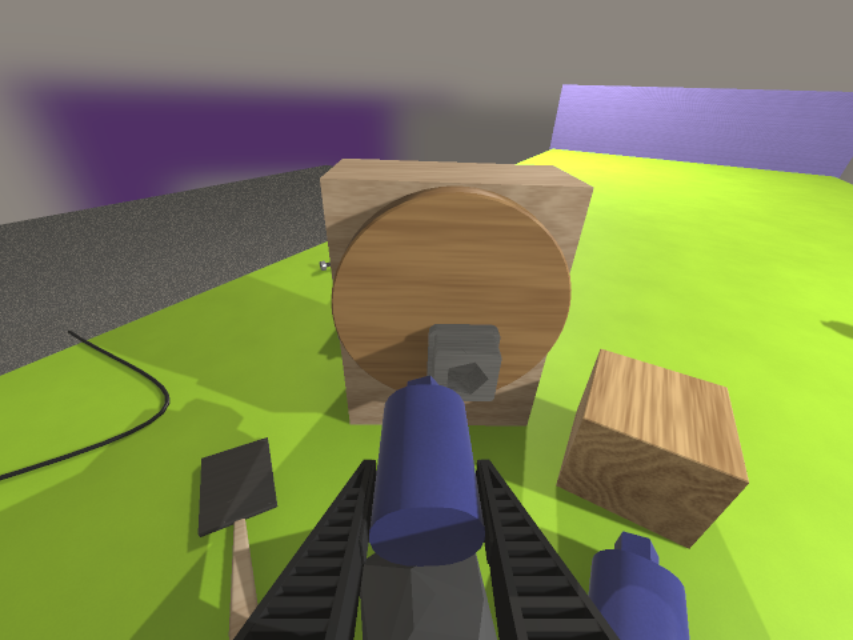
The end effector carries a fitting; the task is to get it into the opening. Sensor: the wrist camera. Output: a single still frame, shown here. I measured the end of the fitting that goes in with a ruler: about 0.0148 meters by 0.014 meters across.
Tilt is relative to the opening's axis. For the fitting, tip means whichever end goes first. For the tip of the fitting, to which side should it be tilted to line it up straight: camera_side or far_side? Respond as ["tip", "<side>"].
["tip", "camera_side"]
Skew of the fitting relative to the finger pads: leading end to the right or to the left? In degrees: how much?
1° left
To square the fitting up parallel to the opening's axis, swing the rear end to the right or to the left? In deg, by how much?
0°
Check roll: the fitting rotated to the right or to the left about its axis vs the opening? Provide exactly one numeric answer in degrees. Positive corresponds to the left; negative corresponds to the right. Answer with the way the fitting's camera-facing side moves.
2
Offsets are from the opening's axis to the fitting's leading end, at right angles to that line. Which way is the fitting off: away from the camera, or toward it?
toward
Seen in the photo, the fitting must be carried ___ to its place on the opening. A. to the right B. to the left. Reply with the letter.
A
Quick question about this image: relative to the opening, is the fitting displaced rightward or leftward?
It's displaced leftward.
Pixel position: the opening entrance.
(466, 378)
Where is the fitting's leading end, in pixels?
(424, 389)
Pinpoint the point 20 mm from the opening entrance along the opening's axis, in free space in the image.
(472, 418)
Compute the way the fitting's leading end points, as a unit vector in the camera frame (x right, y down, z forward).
[-0.02, -0.50, 0.87]
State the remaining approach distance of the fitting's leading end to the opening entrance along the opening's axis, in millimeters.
7 mm
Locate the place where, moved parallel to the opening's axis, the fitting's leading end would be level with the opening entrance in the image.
(423, 377)
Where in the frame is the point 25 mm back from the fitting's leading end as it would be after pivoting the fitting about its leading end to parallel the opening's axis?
(425, 445)
